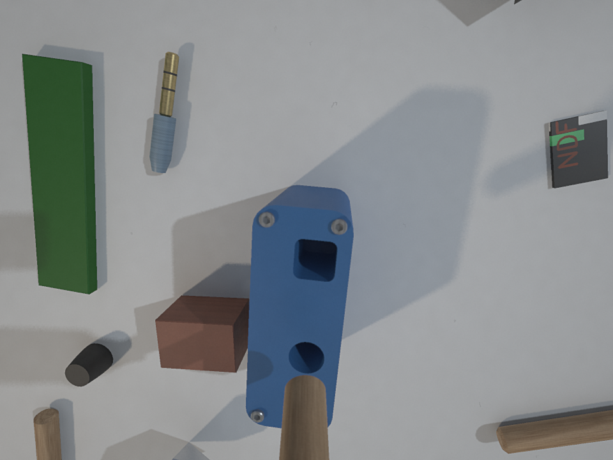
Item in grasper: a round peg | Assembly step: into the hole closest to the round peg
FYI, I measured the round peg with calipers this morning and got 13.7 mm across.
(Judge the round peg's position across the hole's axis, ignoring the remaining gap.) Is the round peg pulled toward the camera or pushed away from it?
pulled
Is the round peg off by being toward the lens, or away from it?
Toward the lens, 4 mm.
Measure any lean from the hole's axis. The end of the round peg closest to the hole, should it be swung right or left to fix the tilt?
It should be swung right.
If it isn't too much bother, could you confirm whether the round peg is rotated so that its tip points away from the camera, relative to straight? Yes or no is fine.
No
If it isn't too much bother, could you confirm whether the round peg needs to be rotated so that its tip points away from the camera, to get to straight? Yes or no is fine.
Yes
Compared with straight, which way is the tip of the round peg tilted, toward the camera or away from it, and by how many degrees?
Toward the camera, 8°
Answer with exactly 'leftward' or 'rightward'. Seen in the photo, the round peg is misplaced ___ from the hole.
rightward
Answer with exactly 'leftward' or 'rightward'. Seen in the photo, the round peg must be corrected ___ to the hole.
leftward
